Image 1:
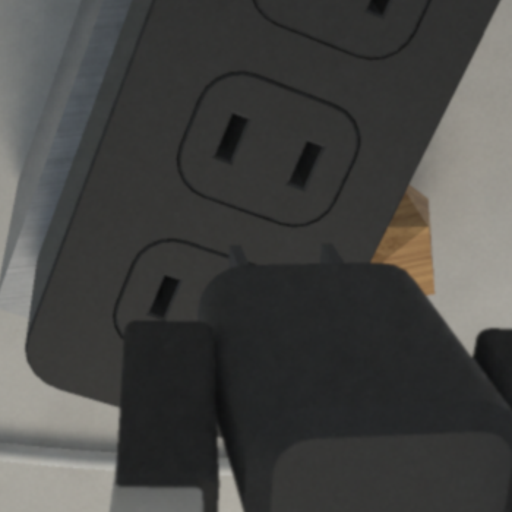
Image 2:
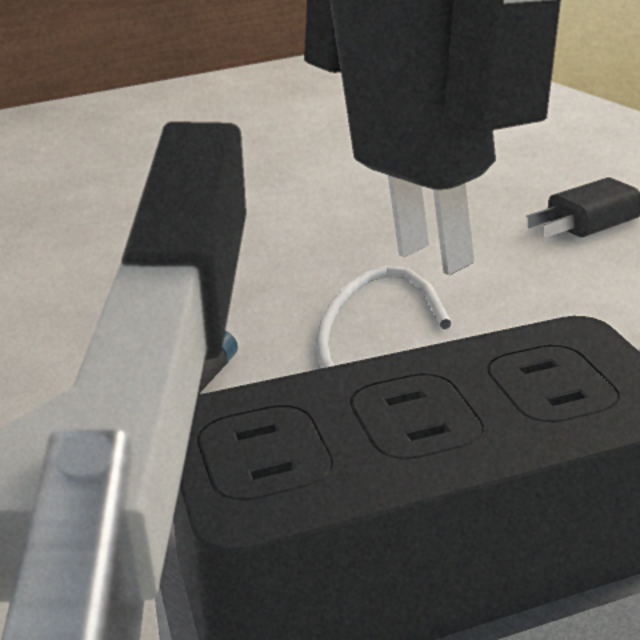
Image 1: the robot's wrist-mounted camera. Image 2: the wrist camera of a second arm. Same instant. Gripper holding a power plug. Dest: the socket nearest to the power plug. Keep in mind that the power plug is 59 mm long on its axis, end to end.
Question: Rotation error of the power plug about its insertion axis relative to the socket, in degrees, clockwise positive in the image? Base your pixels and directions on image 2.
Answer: -19.6
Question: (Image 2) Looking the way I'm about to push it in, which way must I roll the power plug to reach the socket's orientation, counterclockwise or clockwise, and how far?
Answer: Clockwise, 19.6°.
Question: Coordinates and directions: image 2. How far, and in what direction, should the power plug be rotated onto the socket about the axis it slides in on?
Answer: 19.6 degrees clockwise
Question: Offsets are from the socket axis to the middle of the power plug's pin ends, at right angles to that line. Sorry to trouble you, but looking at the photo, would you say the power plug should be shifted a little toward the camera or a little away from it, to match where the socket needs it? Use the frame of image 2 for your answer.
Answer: toward
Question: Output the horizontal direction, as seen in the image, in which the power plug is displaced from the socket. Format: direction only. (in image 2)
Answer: right
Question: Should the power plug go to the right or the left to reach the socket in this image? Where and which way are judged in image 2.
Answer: The left
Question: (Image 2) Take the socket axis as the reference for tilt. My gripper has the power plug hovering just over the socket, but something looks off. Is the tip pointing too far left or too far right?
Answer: Too far right.
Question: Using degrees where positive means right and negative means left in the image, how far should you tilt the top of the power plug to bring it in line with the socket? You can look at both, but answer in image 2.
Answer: 6.0°
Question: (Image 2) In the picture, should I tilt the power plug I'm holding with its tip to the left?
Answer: Yes
